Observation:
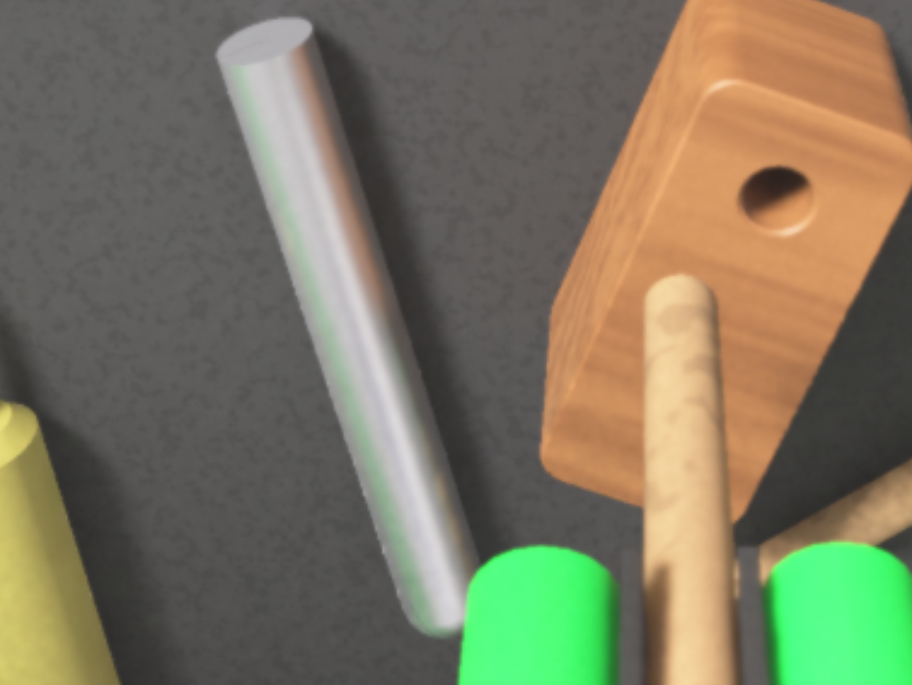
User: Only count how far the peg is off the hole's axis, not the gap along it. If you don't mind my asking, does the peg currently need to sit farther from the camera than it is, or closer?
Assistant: farther
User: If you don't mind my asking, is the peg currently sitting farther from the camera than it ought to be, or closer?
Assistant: closer
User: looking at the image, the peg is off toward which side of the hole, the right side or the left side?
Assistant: the left side
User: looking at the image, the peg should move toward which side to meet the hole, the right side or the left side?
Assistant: the right side
